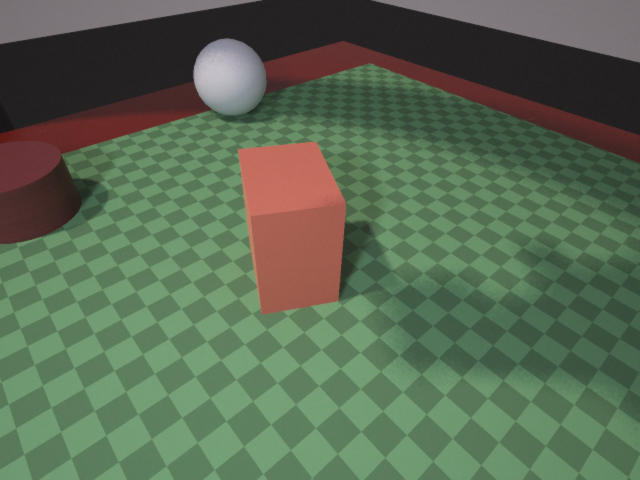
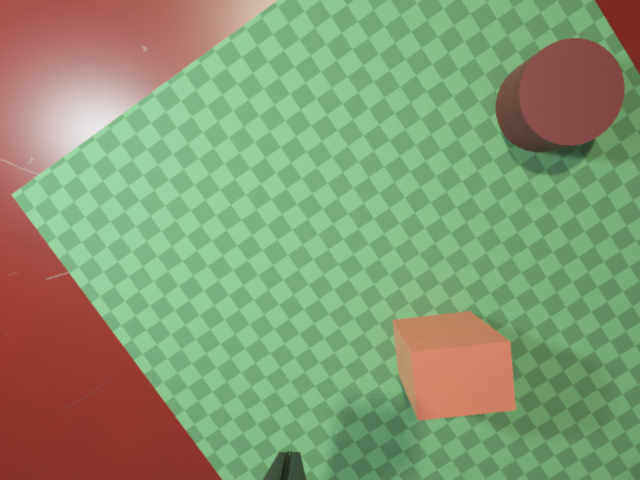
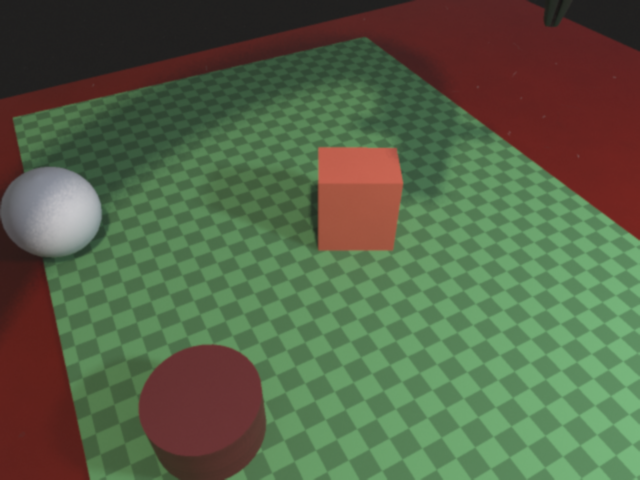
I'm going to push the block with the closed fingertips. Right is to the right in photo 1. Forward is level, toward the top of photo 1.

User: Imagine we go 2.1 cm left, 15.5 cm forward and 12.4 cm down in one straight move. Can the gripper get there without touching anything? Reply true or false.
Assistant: true
